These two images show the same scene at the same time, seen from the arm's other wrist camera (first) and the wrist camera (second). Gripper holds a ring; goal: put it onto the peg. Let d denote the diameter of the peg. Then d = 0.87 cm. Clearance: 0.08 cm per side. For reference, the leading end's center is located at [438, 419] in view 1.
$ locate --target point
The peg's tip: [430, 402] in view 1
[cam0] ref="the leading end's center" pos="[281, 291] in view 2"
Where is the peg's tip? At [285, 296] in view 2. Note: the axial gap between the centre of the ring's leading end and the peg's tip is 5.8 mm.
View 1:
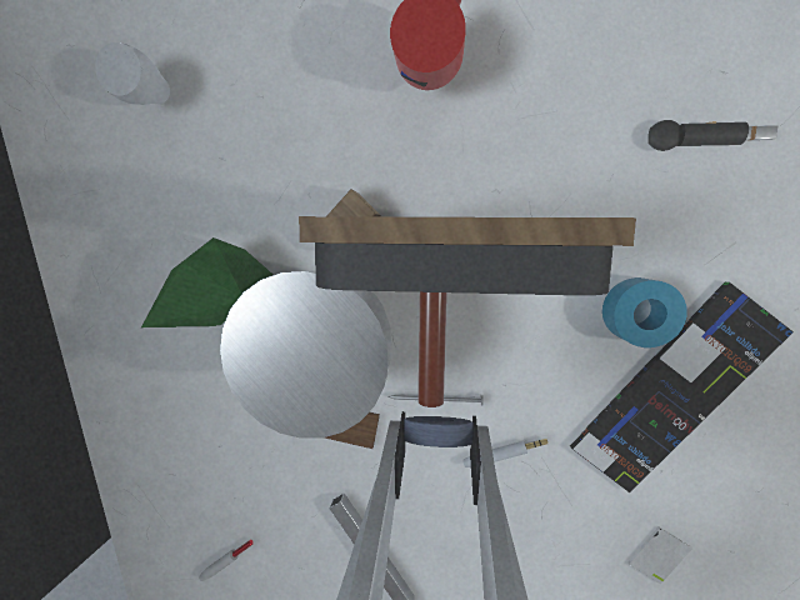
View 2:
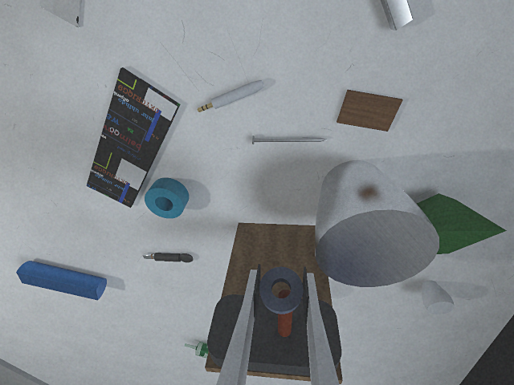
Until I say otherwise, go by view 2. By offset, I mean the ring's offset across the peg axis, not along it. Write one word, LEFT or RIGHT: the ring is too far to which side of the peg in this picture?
LEFT
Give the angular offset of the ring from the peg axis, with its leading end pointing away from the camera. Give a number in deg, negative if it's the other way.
+19
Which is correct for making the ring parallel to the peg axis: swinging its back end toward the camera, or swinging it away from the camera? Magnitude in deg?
Away, 19°
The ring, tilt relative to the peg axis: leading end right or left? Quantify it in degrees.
0°
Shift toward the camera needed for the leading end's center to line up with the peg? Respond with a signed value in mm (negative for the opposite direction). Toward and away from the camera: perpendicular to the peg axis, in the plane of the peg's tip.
-0.9
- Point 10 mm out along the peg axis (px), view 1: [430, 429]
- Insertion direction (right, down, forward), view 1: [0.01, -0.99, -0.16]
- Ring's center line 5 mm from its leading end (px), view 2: [281, 289]
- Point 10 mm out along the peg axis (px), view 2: [286, 285]
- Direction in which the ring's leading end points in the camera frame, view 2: [0.07, 0.56, 0.83]
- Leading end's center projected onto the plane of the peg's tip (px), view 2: [281, 297]
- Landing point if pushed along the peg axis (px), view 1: [438, 403]
